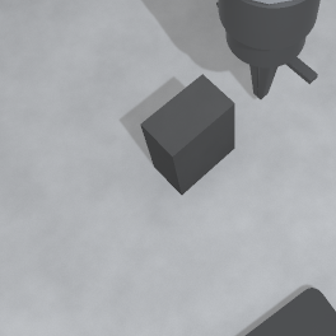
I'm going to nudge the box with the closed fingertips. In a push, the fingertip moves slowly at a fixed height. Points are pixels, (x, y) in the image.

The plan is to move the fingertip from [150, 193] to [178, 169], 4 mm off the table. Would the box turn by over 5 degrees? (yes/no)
no
